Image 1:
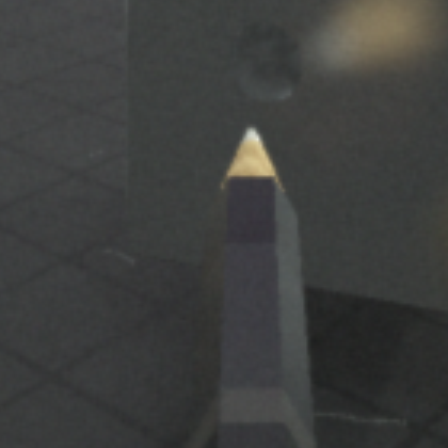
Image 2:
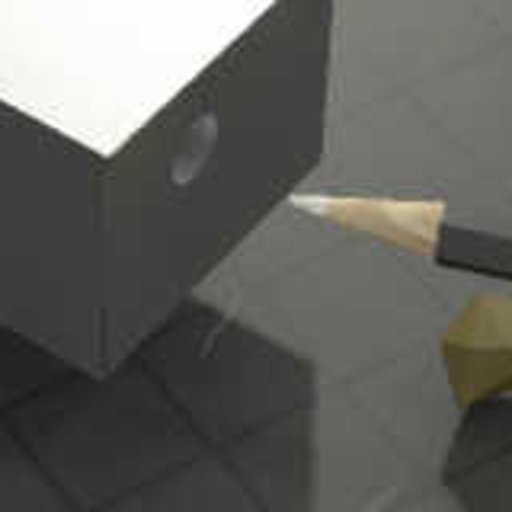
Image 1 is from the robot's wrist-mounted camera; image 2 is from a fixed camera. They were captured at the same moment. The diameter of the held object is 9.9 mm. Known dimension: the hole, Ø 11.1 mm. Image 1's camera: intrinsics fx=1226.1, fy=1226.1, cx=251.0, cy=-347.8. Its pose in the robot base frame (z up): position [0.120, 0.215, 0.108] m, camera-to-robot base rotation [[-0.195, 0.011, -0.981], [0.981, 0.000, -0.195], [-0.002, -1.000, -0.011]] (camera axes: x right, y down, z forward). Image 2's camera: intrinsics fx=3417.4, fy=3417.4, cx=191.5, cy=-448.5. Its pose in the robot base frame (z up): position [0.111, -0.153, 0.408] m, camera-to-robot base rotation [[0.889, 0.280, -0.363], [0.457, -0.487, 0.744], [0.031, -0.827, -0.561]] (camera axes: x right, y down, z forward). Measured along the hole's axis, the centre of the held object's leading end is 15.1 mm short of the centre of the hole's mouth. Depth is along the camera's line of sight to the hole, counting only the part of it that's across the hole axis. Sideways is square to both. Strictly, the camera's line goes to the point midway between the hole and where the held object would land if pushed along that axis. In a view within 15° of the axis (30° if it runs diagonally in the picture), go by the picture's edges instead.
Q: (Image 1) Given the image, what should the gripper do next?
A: Tilt the held object's rear end 19.7° to the left, pivoting on its leading end. Shift the held object 3.4 mm to the left and 3.8 mm toward the top of the picture. Then guide it straight in.
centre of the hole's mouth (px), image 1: [264, 62]
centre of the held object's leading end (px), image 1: [251, 133]
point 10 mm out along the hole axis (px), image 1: [240, 86]
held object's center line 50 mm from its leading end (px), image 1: [251, 356]
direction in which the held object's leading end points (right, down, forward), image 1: [0.00, 0.00, 1.00]
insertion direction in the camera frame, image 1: [0.34, -0.01, 0.94]
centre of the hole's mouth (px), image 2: [194, 149]
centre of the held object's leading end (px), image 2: [290, 199]
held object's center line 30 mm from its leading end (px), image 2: [488, 242]
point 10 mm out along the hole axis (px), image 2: [249, 178]
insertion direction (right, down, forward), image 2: [-0.81, -0.35, 0.47]
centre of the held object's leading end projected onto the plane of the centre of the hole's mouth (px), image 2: [207, 155]
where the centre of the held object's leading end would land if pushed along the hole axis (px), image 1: [287, 92]
